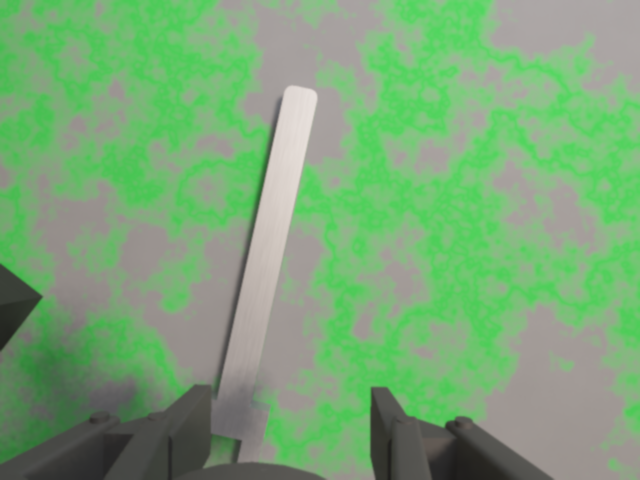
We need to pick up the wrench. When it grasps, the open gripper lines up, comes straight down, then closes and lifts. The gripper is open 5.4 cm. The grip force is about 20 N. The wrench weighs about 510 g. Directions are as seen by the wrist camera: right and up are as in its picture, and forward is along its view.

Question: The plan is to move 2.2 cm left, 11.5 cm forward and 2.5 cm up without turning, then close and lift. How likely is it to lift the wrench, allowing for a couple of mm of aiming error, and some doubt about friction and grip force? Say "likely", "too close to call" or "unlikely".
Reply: likely

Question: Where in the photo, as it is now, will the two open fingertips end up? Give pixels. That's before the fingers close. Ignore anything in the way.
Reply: (224, 298) and (311, 299)

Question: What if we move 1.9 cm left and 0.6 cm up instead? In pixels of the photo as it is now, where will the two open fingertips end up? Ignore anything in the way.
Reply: (156, 402) and (314, 405)

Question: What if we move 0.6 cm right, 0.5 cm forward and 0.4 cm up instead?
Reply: (230, 403) and (384, 405)
